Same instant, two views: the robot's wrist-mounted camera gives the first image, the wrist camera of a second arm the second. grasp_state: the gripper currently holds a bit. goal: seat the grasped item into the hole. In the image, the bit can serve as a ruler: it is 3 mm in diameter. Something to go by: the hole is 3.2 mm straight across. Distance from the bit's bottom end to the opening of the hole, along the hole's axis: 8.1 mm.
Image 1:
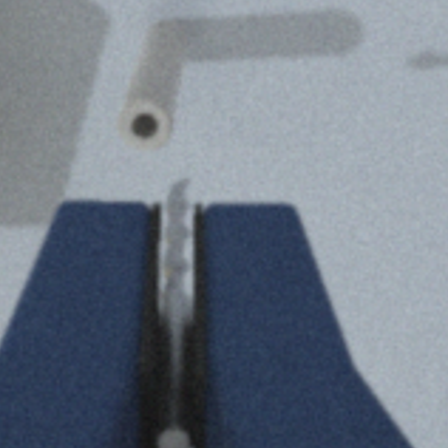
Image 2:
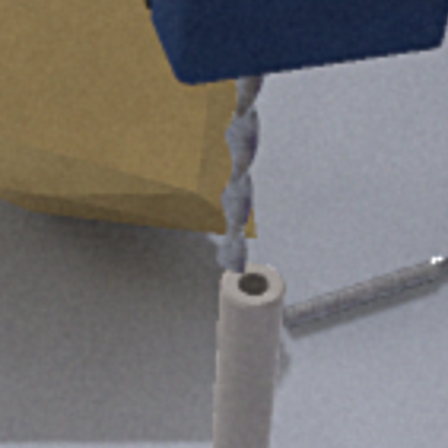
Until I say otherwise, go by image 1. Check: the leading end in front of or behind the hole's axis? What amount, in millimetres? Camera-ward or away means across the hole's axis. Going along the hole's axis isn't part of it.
behind, 3.4 mm
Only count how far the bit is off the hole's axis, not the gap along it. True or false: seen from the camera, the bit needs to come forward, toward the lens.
True
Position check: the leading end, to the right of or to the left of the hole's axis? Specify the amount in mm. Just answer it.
right, 5.4 mm
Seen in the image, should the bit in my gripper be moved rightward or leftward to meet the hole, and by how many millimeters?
Leftward, 5.4 mm
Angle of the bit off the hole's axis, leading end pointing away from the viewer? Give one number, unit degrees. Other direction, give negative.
1
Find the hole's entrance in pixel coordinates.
[145, 126]
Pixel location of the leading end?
[179, 186]
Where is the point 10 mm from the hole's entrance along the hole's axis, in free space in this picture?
[137, 156]
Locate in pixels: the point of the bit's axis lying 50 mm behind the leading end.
[173, 427]
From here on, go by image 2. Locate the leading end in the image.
[230, 265]
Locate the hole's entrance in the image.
[253, 283]
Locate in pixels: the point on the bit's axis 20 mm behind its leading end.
[244, 101]
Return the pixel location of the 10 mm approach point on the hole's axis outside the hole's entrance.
[259, 209]
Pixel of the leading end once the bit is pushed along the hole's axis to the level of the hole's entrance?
[227, 323]
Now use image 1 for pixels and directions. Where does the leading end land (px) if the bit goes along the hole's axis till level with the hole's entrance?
[183, 160]
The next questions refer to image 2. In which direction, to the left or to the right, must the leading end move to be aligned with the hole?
right
